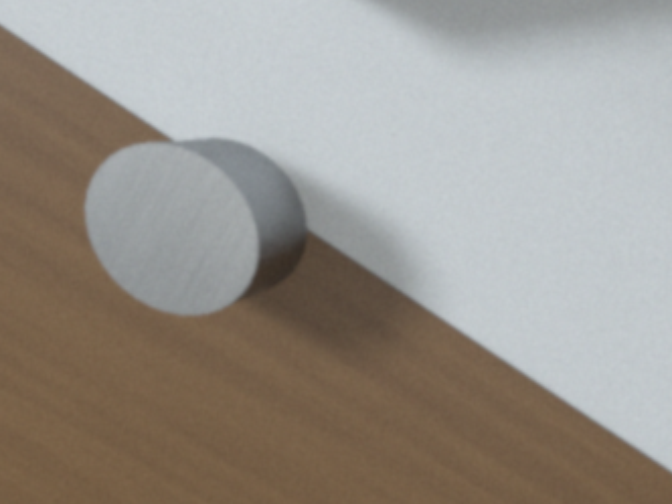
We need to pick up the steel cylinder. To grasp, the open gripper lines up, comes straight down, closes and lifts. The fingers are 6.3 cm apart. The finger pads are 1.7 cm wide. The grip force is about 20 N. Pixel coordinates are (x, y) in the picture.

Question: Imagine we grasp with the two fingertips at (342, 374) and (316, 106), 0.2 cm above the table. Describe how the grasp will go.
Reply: A finger catches its edge, and pushes it aside.
